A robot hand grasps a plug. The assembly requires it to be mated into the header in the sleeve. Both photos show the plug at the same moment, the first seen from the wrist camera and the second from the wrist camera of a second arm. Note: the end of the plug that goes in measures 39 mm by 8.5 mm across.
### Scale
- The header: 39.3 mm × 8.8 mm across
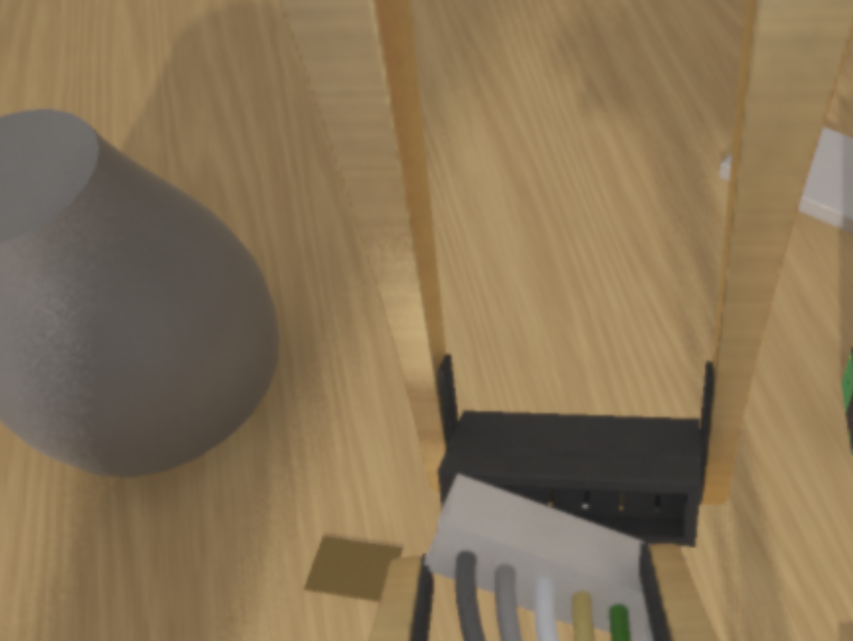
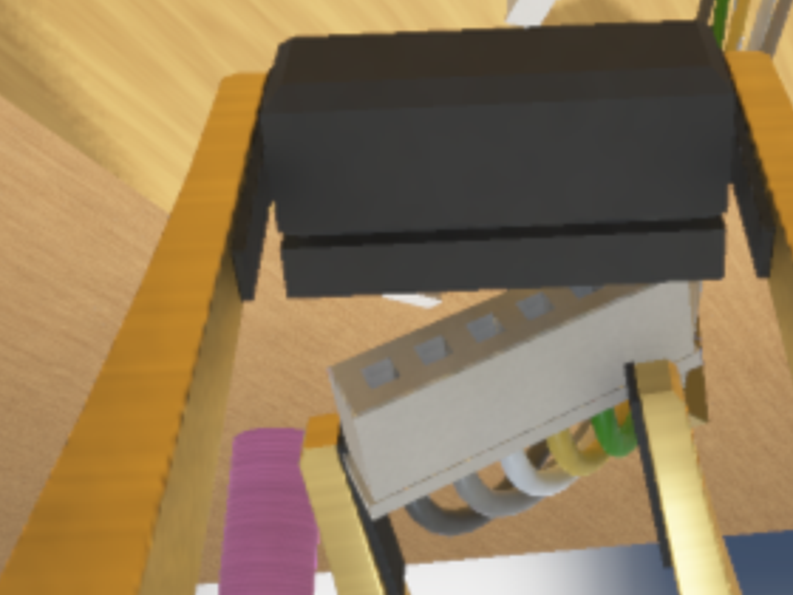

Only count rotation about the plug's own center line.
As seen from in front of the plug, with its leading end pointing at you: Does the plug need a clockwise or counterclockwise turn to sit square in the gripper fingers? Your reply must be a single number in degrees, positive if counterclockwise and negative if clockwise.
-25
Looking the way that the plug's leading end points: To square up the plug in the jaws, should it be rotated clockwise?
no
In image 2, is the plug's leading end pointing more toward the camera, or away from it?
toward
